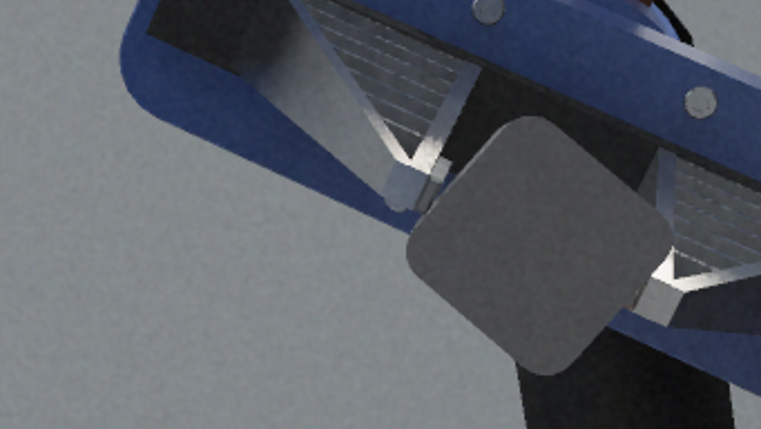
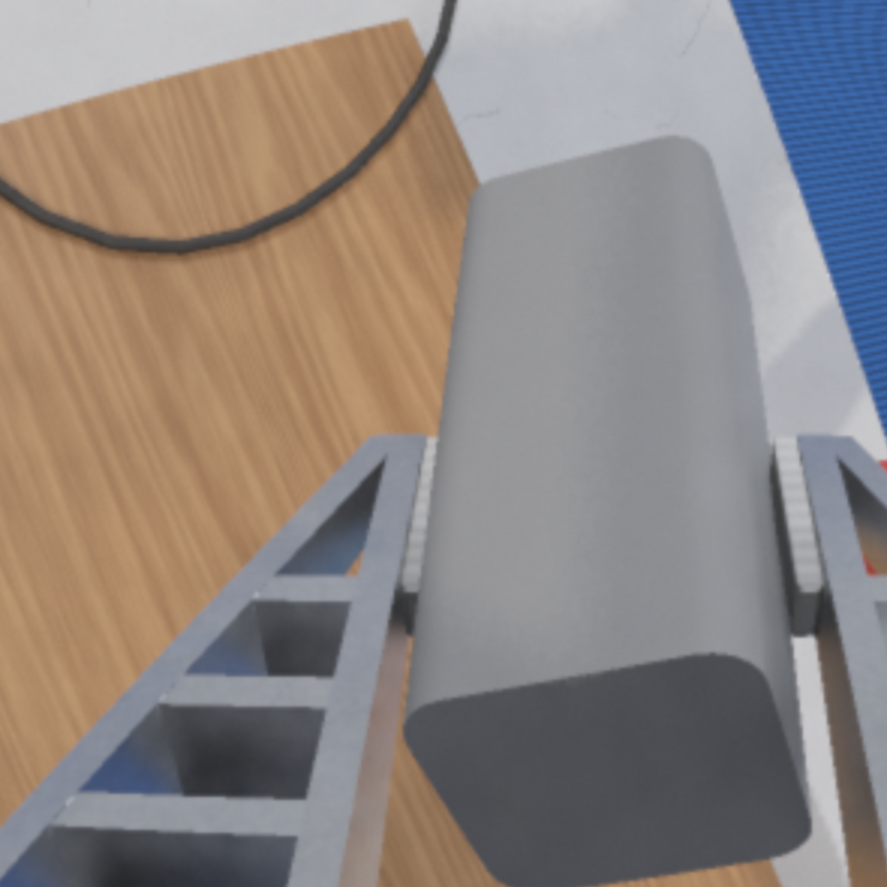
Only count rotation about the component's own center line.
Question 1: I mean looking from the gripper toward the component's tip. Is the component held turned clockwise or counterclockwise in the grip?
counterclockwise
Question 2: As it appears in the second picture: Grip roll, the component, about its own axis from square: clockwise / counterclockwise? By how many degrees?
counterclockwise, 16°
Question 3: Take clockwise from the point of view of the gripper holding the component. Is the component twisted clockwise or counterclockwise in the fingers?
counterclockwise
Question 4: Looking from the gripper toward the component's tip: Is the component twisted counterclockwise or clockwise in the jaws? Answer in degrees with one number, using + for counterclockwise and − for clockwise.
16
